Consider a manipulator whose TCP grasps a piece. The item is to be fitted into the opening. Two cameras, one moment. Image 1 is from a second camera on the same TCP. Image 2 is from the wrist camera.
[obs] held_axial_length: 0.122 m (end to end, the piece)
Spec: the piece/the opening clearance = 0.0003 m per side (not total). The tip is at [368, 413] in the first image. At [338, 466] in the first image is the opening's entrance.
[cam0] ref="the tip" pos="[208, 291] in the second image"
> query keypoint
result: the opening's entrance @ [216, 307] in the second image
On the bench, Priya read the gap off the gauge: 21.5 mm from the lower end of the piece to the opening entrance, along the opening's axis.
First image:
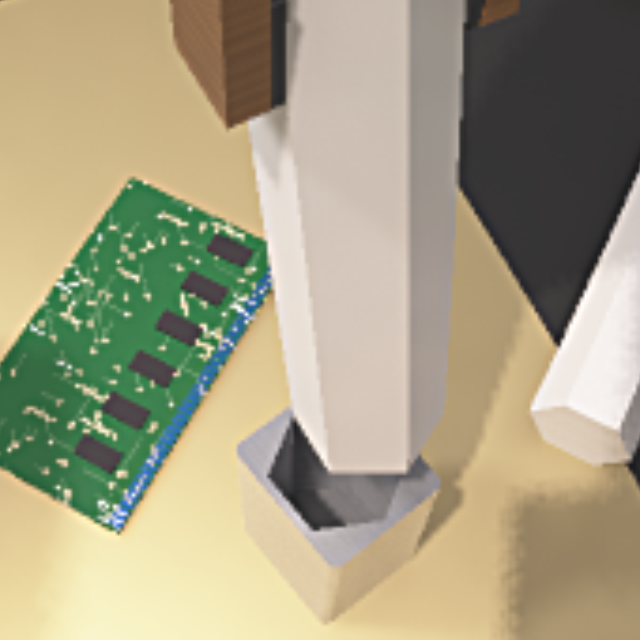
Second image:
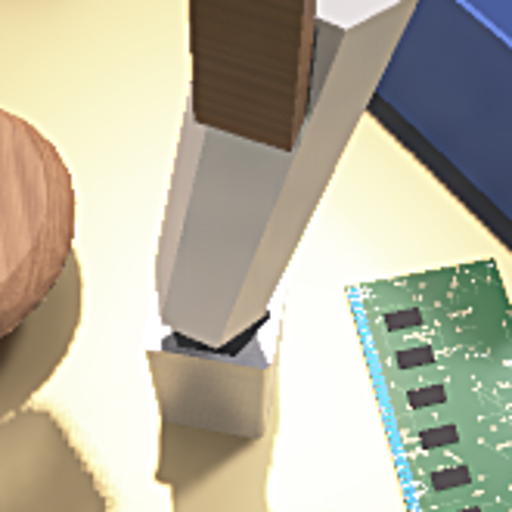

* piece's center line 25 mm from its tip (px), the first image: [365, 344]
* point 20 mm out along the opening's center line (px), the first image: [342, 433]
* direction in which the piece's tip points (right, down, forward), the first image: [0.07, 0.55, 0.83]
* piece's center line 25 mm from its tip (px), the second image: [223, 247]
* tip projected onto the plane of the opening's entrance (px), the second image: [210, 327]
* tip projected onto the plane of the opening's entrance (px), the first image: [362, 450]

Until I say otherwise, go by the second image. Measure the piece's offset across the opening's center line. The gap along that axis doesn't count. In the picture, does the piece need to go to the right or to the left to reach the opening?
It needs to go to the right.

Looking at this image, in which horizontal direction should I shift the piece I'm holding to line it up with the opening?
To the right.

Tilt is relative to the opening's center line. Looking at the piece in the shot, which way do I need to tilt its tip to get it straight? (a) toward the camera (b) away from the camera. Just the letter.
a

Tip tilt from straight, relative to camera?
3° away from the camera.

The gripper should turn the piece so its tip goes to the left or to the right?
So the tip goes to the right.

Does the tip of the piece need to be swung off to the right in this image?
Yes.

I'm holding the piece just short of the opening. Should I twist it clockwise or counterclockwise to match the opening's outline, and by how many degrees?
Counterclockwise, 10 degrees.

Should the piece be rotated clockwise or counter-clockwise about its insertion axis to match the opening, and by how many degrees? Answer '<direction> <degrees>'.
counter-clockwise 10

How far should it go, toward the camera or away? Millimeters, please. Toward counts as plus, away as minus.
-6.0 mm

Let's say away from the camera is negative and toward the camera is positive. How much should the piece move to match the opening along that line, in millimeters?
-6.0 mm

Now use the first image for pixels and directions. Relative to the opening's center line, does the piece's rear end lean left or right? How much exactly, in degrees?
left, 6 degrees
